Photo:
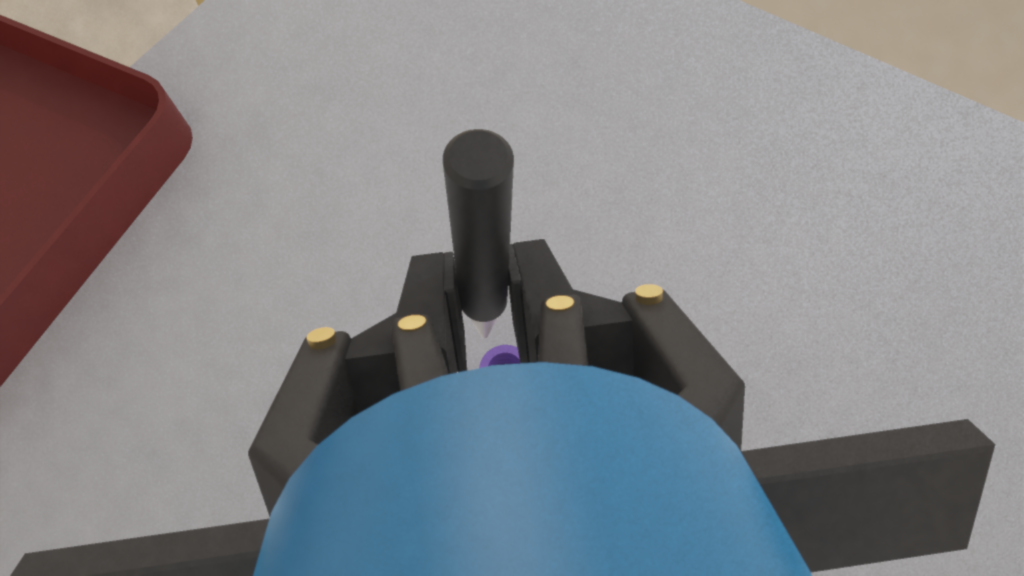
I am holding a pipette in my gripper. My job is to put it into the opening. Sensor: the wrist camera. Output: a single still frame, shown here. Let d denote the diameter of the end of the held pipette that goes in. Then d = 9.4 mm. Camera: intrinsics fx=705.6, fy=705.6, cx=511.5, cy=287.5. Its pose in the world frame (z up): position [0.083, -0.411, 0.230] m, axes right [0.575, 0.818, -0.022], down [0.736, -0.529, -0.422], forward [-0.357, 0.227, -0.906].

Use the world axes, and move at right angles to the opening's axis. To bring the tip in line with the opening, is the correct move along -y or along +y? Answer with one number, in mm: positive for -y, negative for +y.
-5.0
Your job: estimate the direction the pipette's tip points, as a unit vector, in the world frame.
[-0.05, -0.02, -1.00]
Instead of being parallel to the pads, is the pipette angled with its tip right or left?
left
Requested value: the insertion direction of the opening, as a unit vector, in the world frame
[0.00, 0.00, -1.00]
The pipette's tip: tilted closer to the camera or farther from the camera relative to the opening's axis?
farther
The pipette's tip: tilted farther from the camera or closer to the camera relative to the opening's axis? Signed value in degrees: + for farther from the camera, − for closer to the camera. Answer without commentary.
2
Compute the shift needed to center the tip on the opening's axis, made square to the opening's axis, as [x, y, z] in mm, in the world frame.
[-0.1, 5.0, 0.0]
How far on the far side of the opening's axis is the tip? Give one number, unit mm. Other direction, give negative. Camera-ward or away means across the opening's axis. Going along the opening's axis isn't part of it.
-2.4
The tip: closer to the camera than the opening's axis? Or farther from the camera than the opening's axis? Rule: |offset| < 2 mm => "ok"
closer
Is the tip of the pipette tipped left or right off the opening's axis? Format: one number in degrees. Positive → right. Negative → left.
-2
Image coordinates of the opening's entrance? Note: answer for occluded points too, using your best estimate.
(505, 369)
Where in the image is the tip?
(484, 334)
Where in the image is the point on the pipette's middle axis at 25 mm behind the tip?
(483, 297)
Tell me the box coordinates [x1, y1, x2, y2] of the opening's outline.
[487, 352, 522, 386]
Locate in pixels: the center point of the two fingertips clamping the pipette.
(483, 287)
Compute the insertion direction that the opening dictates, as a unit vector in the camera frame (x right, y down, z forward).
[0.02, 0.42, 0.91]
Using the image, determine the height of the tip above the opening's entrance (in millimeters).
36.1
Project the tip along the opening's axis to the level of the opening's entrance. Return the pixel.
(491, 378)
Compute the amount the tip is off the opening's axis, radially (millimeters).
5.0
